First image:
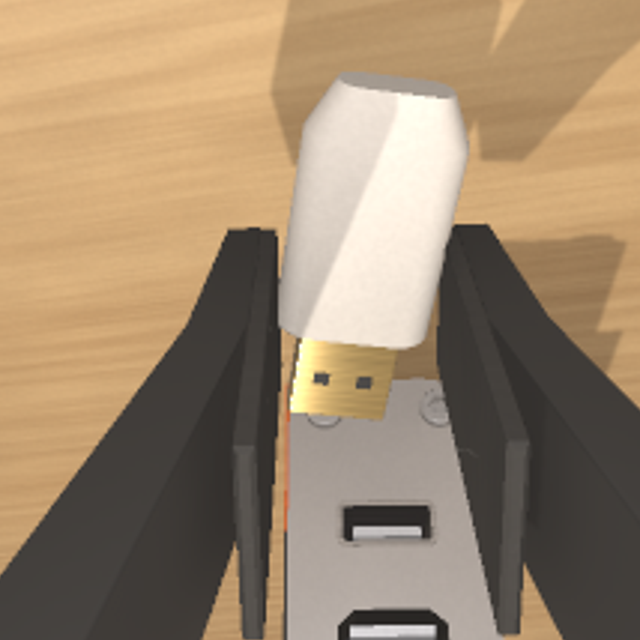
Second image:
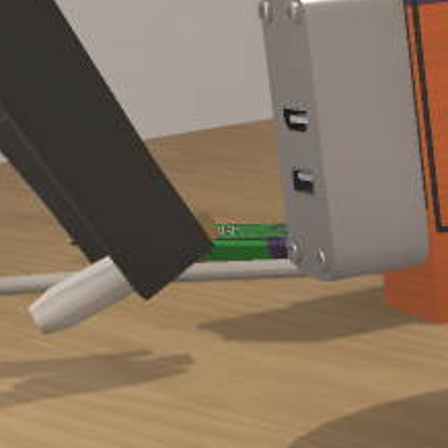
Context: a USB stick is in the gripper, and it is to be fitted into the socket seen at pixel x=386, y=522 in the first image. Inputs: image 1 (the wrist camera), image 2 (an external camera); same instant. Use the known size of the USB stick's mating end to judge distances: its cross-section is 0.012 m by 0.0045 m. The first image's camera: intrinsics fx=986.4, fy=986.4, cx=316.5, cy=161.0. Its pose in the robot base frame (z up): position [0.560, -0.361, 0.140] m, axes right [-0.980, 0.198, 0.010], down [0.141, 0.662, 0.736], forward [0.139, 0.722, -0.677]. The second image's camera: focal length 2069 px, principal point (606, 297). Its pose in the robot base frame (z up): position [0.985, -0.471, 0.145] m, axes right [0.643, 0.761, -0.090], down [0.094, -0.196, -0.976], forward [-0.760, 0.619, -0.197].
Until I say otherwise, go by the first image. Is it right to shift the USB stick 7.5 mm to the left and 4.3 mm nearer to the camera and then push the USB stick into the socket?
No. That move goes the wrong way. Tilt the USB stick's tail end 8° to the left and 23° nearer to the camera, pivoting on its tip. Shift the USB stick 7.5 mm to the right and 4.3 mm nearer to the camera. Then slide it straight in.
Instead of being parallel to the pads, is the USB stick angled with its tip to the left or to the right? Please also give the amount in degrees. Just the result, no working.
Left, 10°
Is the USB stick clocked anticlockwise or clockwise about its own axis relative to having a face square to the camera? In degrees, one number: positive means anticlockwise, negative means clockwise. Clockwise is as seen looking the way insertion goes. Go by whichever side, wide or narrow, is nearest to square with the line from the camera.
10
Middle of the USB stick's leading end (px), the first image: (334, 405)
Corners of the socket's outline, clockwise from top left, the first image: (342, 506), (429, 504), (432, 539), (343, 540)
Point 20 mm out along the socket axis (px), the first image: (392, 458)
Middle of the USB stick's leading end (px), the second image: (213, 222)
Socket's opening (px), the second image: (303, 181)
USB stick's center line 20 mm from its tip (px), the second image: (132, 267)
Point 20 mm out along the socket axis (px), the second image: (220, 195)
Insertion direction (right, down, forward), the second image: [0.86, -0.18, 0.47]
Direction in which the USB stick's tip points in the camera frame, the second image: [0.84, -0.50, 0.21]
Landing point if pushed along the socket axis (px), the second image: (317, 205)
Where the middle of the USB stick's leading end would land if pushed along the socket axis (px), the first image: (335, 490)
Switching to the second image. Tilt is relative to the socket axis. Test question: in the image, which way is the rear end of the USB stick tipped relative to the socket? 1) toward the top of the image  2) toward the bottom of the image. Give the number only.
2
